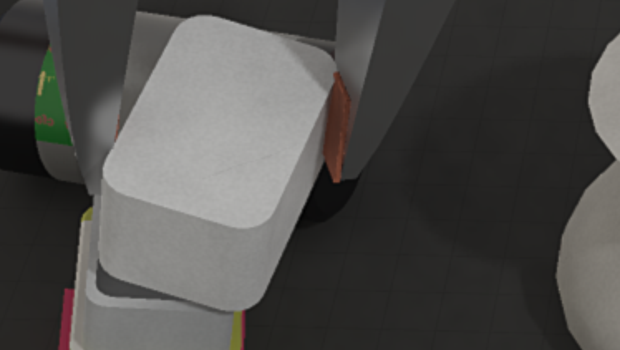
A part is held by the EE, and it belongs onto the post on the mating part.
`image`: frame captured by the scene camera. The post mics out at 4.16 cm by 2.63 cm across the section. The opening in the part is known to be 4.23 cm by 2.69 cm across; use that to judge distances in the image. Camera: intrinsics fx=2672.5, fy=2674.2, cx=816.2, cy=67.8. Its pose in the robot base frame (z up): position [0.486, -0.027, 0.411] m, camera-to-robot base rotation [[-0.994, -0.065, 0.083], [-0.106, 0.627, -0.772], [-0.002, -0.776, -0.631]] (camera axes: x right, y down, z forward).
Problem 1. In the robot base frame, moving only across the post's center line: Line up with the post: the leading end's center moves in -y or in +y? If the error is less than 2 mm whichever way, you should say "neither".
+y
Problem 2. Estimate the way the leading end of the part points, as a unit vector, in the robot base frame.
[0.24, -0.10, -0.97]
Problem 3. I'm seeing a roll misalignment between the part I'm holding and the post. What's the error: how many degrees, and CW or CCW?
18° CW
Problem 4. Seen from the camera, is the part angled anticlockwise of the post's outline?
No
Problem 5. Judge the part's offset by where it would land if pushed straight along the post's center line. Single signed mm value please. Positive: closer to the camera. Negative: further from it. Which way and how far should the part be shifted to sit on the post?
1.9
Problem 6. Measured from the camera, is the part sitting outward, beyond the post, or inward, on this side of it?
Outward
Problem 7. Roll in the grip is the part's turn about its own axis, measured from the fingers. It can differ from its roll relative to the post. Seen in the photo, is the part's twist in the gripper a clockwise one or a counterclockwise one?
It's a clockwise twist.
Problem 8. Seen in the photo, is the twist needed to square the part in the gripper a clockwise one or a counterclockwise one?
It's a counterclockwise twist.
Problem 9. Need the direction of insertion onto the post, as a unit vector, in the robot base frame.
[0.21, 0.06, -0.98]
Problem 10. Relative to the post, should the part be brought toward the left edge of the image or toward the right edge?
It should be brought toward the left edge.
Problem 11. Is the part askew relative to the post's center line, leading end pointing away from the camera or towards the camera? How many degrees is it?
9° away
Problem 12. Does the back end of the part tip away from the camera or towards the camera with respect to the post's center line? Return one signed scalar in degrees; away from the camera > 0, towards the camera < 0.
-9
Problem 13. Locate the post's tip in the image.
[164, 231]
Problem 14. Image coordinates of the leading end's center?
[214, 203]
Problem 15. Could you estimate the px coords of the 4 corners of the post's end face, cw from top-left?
[98, 153], [239, 162], [235, 313], [84, 305]
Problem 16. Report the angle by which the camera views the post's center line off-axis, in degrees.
48
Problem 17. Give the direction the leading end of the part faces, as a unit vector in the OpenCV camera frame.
[-0.22, 0.67, 0.71]
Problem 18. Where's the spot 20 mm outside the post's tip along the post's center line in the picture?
[172, 148]
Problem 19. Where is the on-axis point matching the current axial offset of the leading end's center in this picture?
[167, 206]
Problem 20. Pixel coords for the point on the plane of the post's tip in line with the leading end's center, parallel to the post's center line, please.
[212, 228]
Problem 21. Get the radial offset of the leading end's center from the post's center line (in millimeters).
8.6
